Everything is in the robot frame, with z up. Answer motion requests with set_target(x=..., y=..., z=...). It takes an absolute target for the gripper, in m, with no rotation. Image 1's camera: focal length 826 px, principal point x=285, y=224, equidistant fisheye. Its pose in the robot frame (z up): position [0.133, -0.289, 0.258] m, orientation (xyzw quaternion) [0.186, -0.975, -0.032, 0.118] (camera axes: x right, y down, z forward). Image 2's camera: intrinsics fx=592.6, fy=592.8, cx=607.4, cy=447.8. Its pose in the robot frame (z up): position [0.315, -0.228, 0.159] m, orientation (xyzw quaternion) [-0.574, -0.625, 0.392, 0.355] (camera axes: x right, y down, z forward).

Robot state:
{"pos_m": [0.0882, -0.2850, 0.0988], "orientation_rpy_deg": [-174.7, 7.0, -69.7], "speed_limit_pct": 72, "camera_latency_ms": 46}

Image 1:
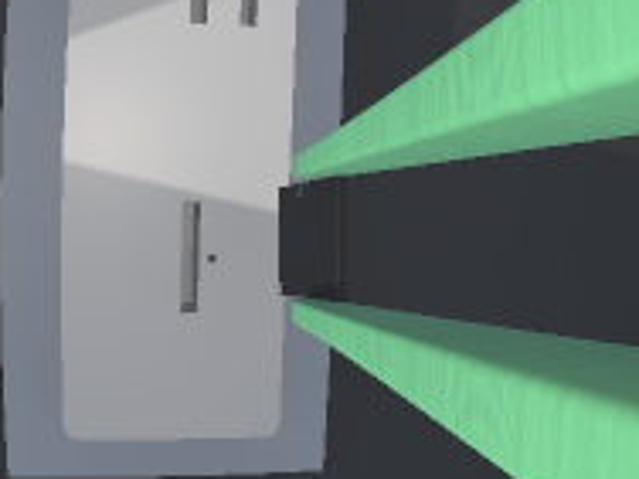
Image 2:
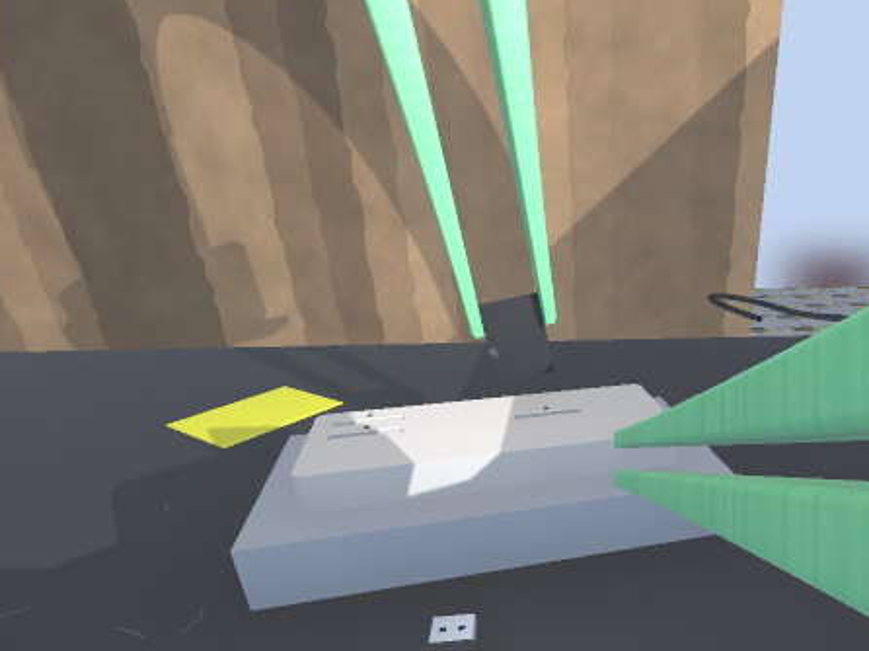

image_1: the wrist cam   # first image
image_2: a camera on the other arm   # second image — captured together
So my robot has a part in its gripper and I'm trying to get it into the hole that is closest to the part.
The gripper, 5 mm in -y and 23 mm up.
set_target(x=0.0882, y=-0.2900, z=0.1218)
